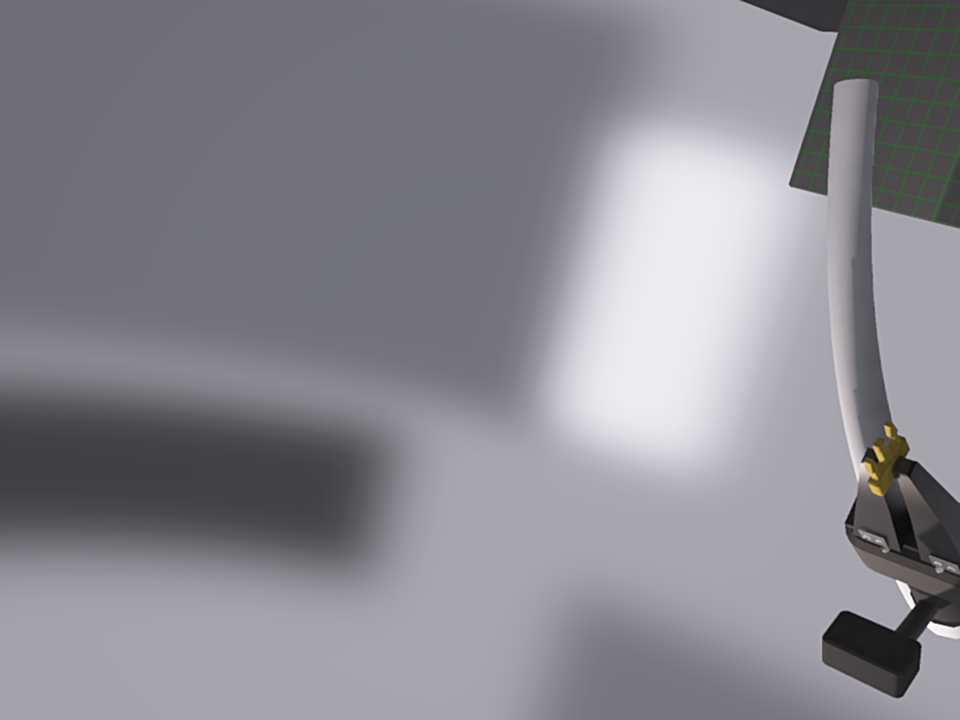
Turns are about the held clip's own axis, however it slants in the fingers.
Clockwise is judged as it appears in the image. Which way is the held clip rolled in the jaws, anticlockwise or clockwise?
Clockwise
